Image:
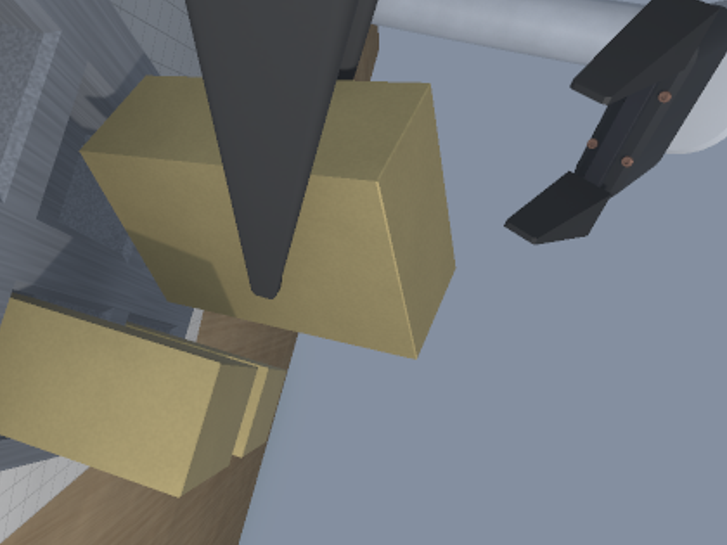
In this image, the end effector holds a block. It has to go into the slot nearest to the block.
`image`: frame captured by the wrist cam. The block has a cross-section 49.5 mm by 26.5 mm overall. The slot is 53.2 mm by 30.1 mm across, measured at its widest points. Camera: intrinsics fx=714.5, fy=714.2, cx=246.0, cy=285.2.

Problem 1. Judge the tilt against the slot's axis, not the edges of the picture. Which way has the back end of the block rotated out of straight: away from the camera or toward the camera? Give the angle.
Toward the camera, 20°

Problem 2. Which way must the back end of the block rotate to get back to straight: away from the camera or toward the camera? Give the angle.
Away from the camera, 20°

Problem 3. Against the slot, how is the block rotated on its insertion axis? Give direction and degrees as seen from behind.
Clockwise 29°

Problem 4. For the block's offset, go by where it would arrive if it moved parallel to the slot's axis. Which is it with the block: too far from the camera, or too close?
Too far from the camera, 3.0 mm.

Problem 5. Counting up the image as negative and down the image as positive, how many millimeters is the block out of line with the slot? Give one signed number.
+1.3 mm

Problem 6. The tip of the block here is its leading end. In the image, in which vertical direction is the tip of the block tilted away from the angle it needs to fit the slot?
Down

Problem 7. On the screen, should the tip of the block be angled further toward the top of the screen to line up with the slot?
Yes
